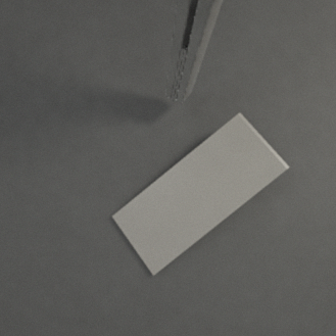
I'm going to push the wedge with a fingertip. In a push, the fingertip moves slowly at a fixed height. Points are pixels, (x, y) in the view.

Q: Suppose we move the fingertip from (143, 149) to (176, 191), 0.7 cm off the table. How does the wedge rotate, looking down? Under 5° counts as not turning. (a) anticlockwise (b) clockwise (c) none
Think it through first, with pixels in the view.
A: In the view, it goes mostly down.
The center of mass is at (213, 181).
The push's line passes left of the center of mass.
Pushing down, left of the center of mass, turns it counterclockwise.
Answer: a
